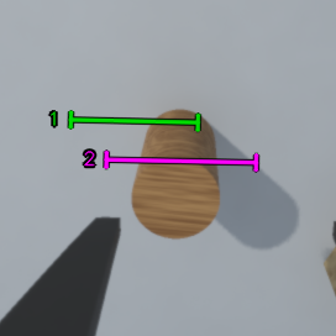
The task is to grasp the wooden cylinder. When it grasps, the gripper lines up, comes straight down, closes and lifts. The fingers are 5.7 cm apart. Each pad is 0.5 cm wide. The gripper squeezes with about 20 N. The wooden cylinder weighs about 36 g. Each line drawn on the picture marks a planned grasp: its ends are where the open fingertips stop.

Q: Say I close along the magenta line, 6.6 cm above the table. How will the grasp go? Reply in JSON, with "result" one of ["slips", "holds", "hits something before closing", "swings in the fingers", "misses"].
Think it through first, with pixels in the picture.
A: Open fingertips: [106, 159] and [256, 162]
Way in: clear.
Between the pads: nothing. They close 0.4 cm short of it.
Answer: {"result": "misses"}
